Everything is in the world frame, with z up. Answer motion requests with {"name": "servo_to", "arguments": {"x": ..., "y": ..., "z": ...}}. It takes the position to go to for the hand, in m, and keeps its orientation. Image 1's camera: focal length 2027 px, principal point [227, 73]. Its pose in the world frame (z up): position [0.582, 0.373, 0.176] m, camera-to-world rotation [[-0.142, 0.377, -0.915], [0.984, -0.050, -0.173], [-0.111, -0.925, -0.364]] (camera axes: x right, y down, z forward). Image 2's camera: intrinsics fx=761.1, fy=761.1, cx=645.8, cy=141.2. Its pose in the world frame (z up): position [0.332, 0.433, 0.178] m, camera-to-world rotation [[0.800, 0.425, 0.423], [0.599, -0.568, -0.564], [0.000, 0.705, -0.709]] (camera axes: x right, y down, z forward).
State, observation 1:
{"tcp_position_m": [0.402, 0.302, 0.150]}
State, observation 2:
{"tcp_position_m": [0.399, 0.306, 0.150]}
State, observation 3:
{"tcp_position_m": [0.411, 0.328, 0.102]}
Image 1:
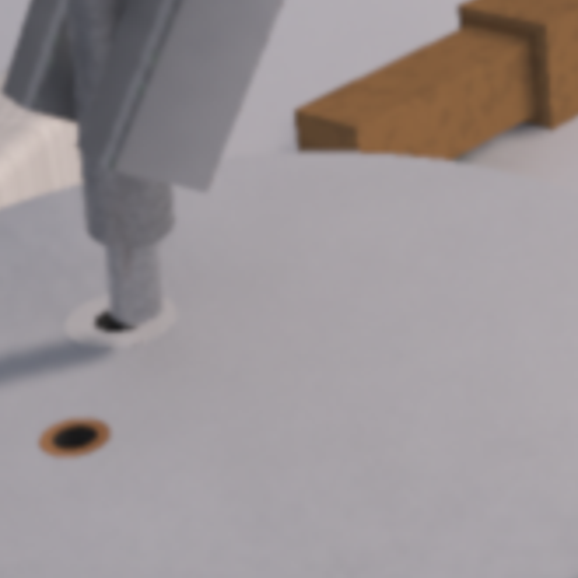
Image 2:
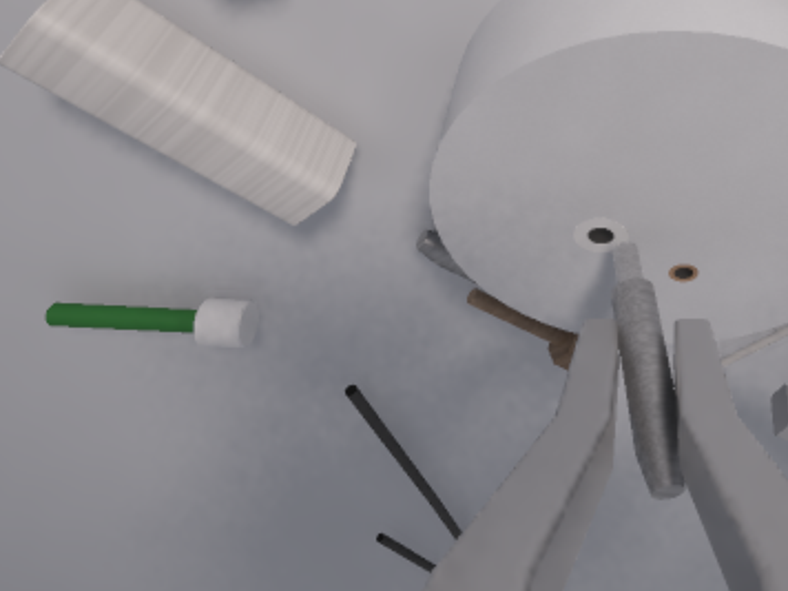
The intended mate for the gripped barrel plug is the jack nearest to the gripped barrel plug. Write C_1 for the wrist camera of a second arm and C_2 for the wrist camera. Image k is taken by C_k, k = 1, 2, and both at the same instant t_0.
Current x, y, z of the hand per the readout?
[0.411, 0.328, 0.102]
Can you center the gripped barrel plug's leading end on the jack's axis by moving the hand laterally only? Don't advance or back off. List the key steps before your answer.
Now at [0.411, 0.328, 0.102]
Move by [-0.004, -0.003, 0.000]
x: 0.411 - 0.004 = 0.407
y: 0.328 - 0.003 = 0.325
z: 0.102 + 0.000 = 0.102
Answer: {"name": "servo_to", "arguments": {"x": 0.407, "y": 0.325, "z": 0.102}}
